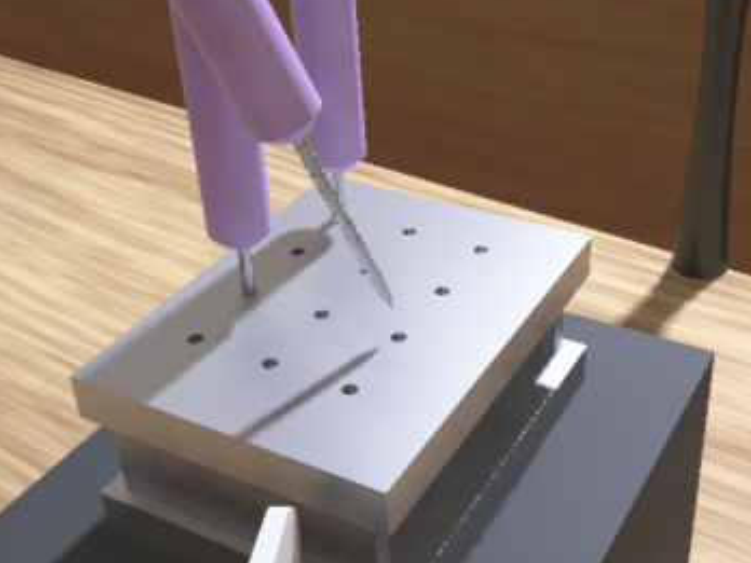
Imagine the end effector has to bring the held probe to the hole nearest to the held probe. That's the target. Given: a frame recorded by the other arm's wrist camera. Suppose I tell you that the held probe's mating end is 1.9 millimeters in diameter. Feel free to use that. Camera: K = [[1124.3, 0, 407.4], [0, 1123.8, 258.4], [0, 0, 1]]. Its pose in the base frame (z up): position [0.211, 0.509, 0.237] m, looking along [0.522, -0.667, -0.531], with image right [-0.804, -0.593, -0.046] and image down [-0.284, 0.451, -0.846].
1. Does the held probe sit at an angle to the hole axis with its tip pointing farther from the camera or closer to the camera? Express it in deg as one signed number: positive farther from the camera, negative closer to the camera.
4
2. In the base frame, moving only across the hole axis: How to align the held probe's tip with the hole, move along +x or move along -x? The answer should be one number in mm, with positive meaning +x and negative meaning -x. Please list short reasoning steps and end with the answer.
Move right ≈ 0.5 mm, along [-0.78, -0.63, 0.00]
Move farther from the camera ≈ -1.3 mm, along [0.63, -0.78, 0.00]
x: 0.5 × -0.78 + -1.3 × 0.63 = -1.2 mm
Final answer: -1.2
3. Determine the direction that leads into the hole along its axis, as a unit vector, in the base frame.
[0.00, 0.00, -1.00]
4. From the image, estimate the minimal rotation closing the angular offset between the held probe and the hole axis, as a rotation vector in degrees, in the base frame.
[16, -14, 0]
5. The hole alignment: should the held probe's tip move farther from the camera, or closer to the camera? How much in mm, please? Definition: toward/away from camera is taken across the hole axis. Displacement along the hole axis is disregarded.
Closer, 1.3 mm
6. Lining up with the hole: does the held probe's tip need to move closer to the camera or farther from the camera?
Closer
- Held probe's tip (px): (393, 308)
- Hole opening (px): (398, 337)
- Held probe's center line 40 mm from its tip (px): (258, 68)
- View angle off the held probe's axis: 55 degrees
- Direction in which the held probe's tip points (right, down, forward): [0.39, 0.74, 0.55]
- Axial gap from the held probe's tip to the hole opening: 4.2 mm
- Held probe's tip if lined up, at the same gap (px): (397, 313)
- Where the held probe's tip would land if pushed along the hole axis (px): (394, 332)
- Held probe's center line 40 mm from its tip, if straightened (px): (375, 33)
